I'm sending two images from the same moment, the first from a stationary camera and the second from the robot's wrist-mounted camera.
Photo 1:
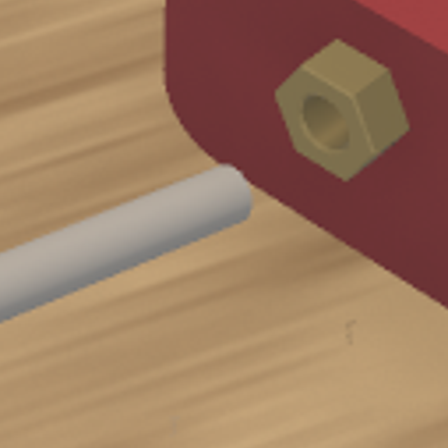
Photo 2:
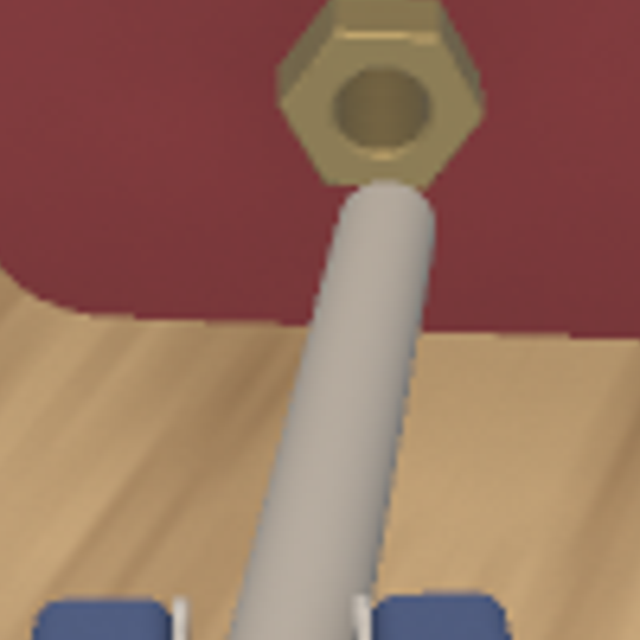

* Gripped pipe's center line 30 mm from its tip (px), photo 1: (61, 263)
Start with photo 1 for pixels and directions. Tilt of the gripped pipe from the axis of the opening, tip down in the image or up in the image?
Down
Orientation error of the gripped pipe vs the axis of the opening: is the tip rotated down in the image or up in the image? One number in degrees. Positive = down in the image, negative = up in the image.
12
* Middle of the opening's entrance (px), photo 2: (381, 113)
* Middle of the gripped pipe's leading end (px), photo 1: (231, 193)
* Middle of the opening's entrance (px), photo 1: (323, 124)
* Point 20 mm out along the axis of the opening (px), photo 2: (387, 235)
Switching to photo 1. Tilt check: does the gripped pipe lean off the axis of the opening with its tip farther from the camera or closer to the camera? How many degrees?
Farther, 6°
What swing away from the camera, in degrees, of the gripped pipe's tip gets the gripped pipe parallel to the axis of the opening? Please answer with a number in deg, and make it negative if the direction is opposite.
-6
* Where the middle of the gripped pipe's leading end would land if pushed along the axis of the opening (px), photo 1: (323, 124)
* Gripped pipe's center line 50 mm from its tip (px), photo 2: (327, 499)
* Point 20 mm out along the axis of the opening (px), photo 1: (226, 197)
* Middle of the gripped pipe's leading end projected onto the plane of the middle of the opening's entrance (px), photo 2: (382, 112)
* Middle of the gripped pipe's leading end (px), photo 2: (387, 227)
